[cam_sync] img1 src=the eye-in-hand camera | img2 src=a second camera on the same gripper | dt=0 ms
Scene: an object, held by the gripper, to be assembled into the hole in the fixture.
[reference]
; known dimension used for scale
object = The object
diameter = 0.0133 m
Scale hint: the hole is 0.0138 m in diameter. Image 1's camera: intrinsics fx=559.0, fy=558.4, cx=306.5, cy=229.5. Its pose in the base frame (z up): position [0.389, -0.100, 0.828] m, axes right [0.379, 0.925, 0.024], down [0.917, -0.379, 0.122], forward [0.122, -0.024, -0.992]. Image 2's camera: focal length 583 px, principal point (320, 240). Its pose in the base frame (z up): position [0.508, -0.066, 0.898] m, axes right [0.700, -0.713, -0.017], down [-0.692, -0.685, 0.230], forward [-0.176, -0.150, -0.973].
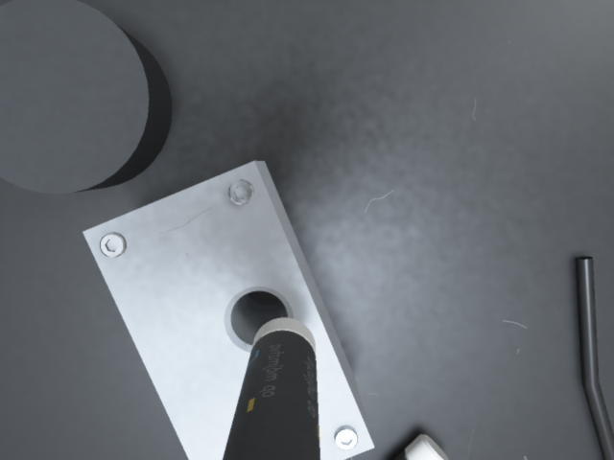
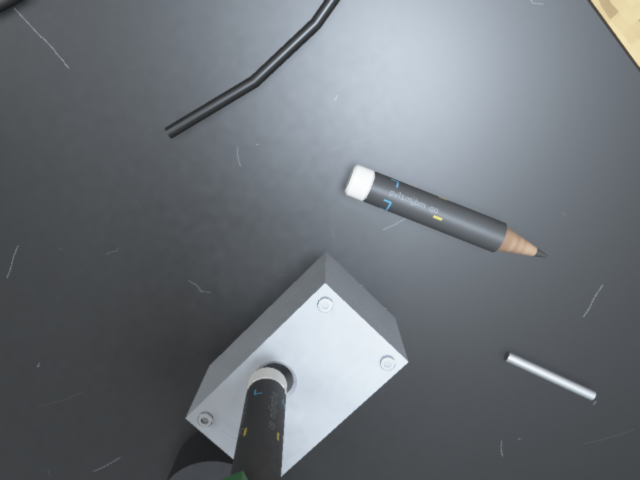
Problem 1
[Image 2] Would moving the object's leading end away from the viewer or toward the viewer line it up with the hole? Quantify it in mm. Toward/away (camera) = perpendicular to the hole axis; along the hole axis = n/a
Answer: 6 mm away
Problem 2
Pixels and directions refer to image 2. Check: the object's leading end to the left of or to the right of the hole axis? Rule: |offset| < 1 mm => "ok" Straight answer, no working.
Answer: left
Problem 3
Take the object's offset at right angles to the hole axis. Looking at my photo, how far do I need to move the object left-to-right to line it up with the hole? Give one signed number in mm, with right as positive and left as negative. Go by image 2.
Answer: +2 mm
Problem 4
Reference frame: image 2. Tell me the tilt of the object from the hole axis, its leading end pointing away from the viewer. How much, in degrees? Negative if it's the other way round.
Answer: 0
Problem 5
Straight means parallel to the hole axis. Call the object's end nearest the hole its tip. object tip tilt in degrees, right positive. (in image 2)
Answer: -2
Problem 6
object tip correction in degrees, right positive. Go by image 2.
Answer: 2
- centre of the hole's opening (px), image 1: (258, 320)
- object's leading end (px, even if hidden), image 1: (284, 346)
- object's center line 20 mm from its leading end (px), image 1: (280, 386)
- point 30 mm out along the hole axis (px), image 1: (249, 366)
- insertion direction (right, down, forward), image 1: [-0.02, -0.12, 0.99]
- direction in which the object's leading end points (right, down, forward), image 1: [0.00, -0.16, 0.99]
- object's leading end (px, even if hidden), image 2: (267, 383)
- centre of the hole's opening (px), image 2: (274, 381)
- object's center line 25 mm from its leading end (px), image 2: (262, 422)
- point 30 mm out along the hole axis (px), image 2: (266, 424)
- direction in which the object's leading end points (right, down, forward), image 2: [-0.03, -0.24, 0.97]
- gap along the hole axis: 14 mm
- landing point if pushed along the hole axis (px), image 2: (271, 365)
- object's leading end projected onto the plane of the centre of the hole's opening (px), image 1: (285, 326)
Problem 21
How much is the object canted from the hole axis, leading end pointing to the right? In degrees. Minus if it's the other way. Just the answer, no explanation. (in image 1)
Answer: 1
